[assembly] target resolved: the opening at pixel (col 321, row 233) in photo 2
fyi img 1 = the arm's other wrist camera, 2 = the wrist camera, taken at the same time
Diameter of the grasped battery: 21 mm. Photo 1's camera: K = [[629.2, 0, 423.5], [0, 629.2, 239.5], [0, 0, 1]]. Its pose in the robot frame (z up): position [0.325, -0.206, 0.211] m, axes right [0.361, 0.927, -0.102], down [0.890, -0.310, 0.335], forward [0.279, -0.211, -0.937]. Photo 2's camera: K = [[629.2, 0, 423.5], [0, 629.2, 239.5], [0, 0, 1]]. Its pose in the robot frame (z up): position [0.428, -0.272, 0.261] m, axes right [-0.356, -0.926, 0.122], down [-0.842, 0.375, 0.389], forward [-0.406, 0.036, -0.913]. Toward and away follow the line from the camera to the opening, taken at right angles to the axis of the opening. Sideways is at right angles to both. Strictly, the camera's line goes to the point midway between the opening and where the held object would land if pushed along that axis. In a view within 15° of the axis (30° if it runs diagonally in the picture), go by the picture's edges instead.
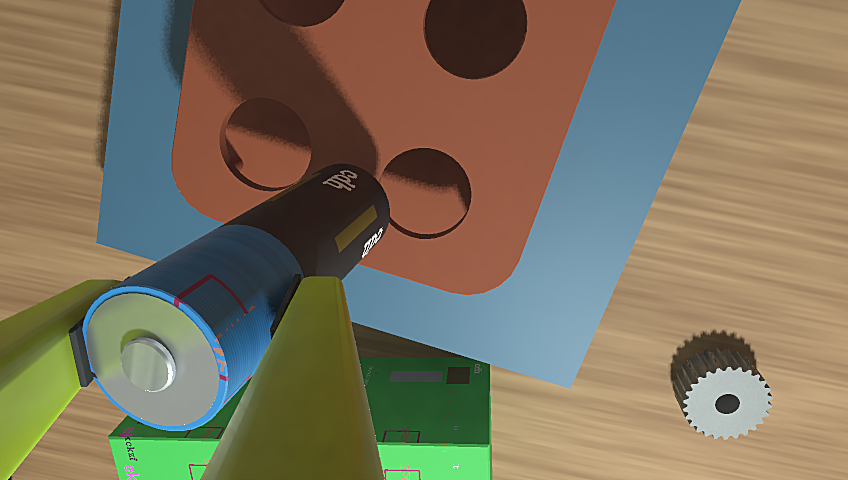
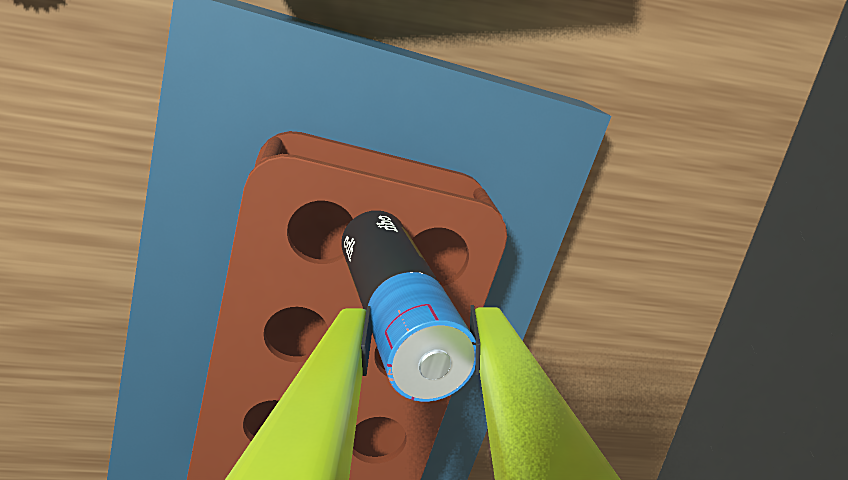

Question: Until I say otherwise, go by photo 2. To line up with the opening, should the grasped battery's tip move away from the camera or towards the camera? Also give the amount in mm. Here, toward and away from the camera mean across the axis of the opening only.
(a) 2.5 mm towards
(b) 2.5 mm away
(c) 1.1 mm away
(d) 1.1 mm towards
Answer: c
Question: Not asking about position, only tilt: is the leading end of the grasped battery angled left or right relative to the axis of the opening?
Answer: Left
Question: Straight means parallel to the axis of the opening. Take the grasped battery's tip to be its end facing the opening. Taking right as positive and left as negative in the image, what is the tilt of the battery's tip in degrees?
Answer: -8°
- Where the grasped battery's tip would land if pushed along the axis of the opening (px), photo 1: (355, 195)
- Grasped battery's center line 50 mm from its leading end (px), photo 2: (412, 318)
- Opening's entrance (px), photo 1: (424, 194)
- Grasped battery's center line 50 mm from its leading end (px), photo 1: (233, 297)
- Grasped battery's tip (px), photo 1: (346, 208)
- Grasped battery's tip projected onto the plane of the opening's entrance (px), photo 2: (372, 228)
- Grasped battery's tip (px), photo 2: (374, 240)
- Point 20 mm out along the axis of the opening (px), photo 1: (414, 219)
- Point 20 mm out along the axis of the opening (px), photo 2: (320, 258)
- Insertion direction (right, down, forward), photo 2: [-0.12, -0.39, 0.91]
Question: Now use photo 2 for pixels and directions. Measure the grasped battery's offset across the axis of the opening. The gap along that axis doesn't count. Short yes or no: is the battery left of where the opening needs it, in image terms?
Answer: No
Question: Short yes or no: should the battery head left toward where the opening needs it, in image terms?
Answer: Yes
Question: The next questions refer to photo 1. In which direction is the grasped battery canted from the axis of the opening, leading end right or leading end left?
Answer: Right
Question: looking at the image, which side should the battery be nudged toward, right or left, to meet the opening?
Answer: right
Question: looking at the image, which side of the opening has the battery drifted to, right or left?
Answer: left
